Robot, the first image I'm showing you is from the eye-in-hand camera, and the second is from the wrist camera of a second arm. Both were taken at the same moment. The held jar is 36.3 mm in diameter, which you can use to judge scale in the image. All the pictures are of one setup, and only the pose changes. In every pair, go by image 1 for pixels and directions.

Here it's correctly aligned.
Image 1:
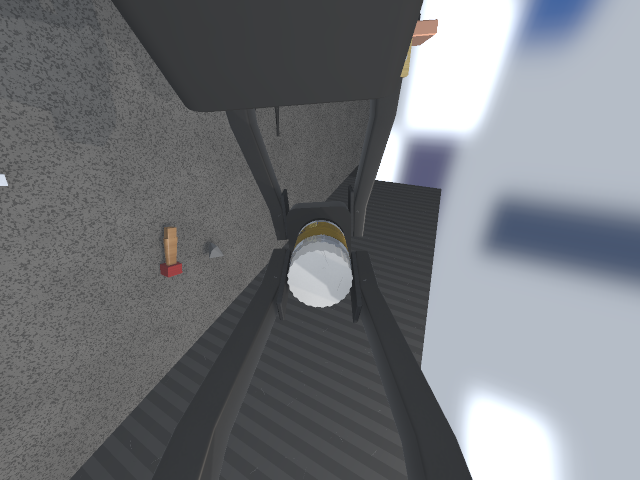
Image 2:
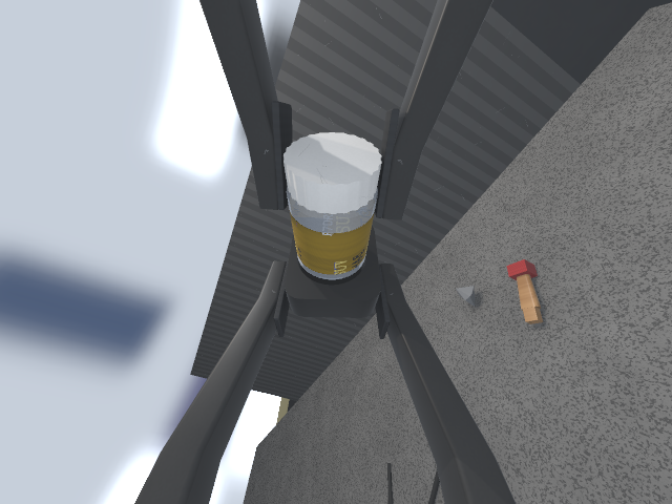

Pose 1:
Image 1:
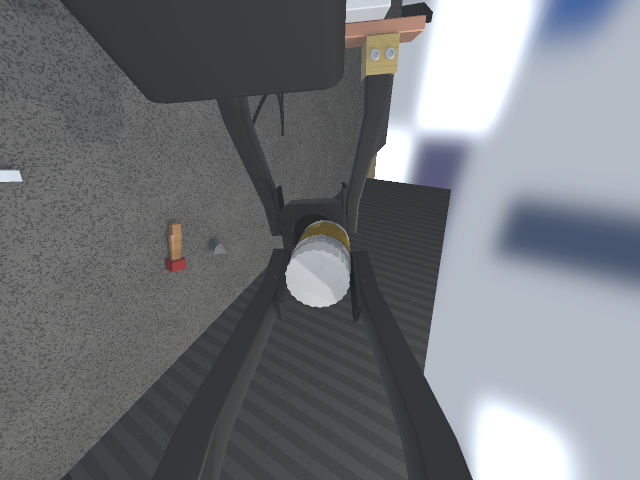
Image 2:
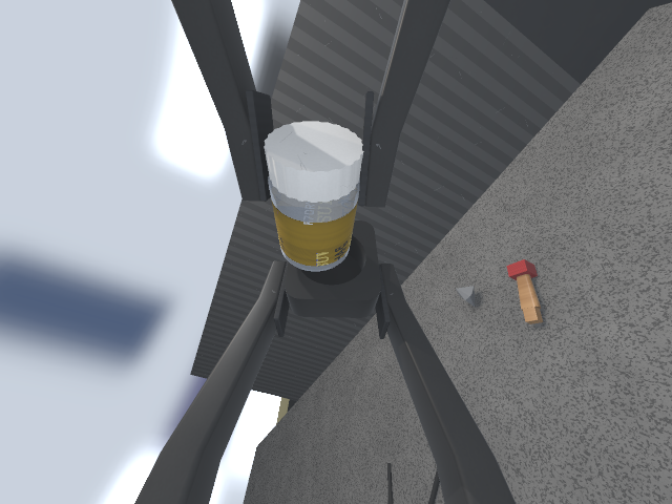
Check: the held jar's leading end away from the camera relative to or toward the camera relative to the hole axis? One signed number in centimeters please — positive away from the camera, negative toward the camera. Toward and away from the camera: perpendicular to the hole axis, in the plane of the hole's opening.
0.08
